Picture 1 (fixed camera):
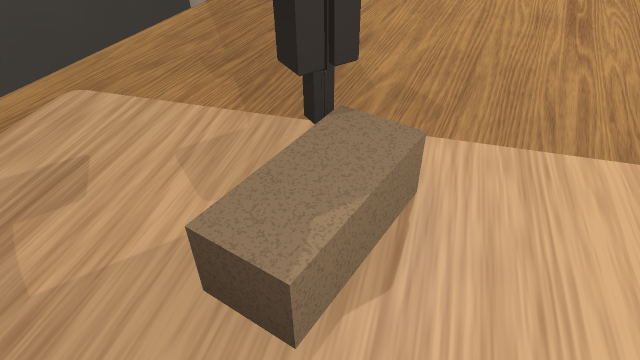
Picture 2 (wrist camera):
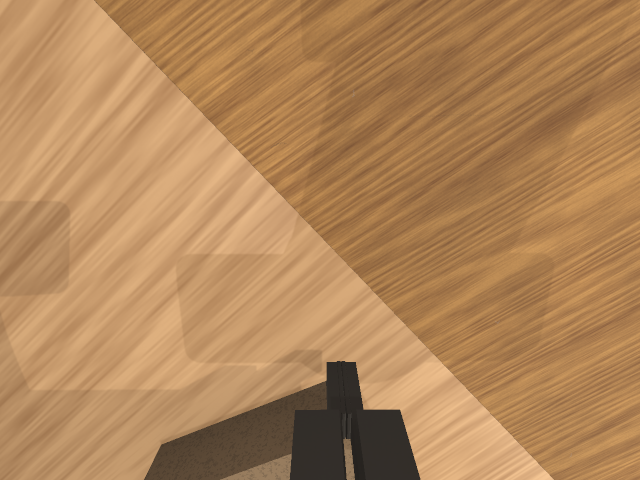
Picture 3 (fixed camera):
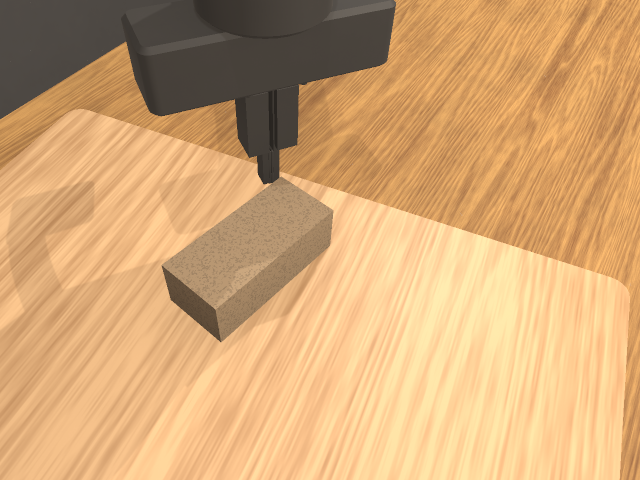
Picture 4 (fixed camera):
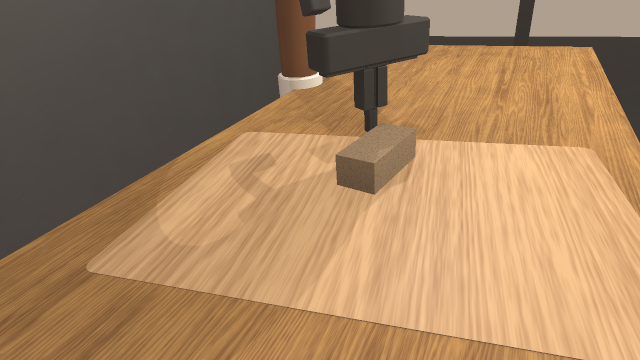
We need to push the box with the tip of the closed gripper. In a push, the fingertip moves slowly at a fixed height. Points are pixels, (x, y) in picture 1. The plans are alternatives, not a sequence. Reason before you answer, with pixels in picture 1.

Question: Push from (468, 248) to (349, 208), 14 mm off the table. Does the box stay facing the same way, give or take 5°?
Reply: Center of mass: (321, 205)
Looking along the push, its line passes 8 mm right of the center of mass.
Pushing on the right turns it counterclockwise.
Answer: No

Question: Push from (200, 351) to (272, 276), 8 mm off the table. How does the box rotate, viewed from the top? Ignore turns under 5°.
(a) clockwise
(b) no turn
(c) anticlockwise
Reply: Center of mass: (321, 205)
Looking along the push, its line passes 1 mm right of the center of mass.
That leaves almost no lever to turn it.
Answer: b
